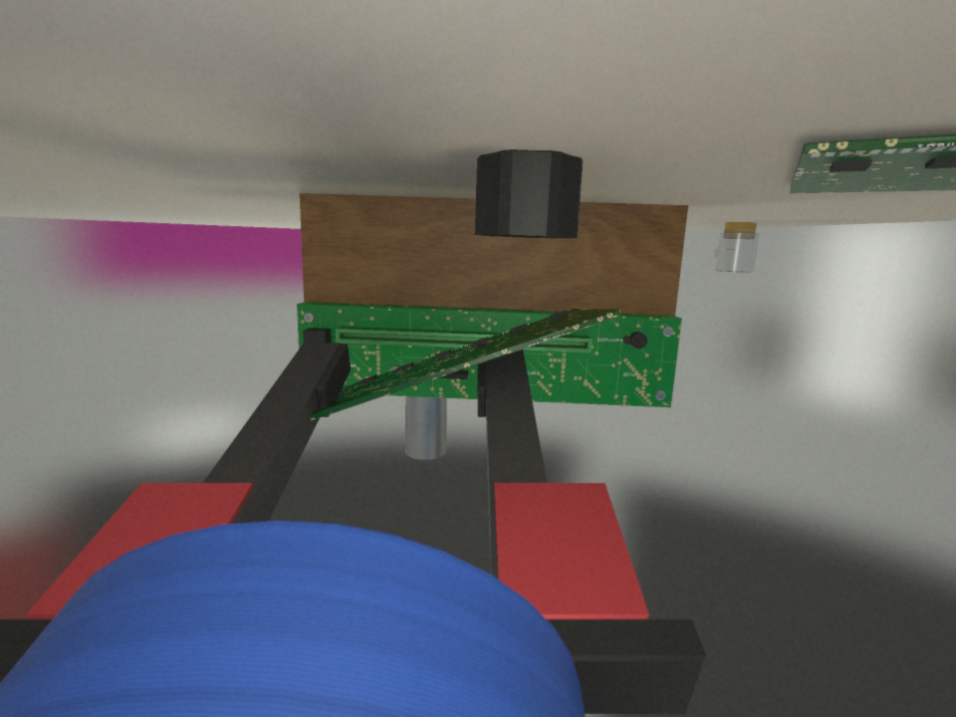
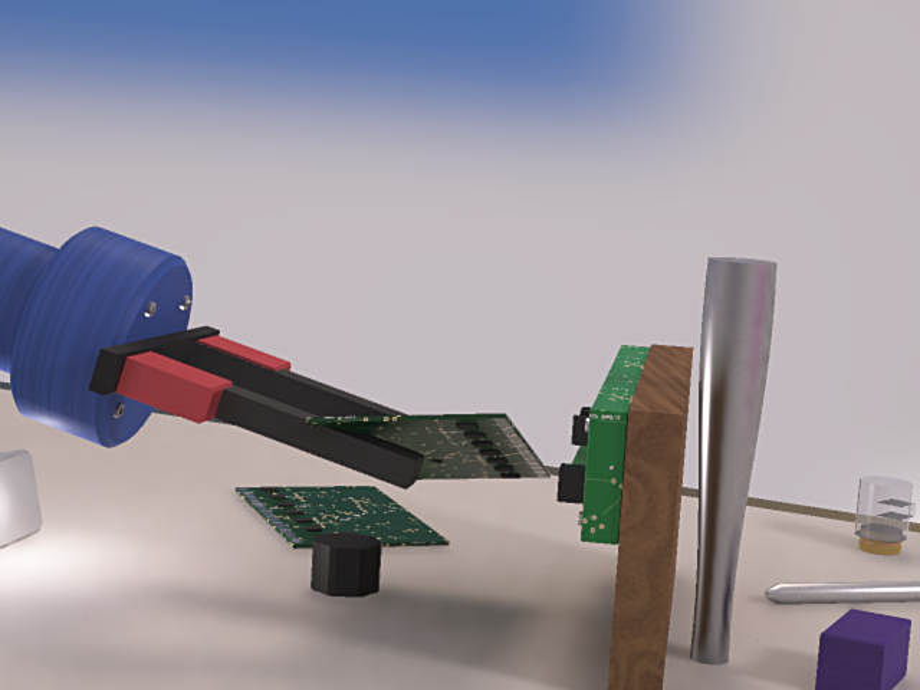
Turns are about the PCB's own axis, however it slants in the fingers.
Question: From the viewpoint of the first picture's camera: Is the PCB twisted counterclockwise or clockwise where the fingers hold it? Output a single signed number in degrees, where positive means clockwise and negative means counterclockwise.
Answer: -19

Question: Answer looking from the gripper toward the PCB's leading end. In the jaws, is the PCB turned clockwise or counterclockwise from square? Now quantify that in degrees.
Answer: 19 deg counterclockwise

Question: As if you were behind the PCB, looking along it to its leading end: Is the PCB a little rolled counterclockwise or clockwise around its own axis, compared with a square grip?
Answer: Counterclockwise

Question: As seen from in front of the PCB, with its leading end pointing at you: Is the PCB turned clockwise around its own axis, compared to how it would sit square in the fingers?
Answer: Yes

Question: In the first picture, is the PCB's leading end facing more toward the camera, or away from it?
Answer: Away
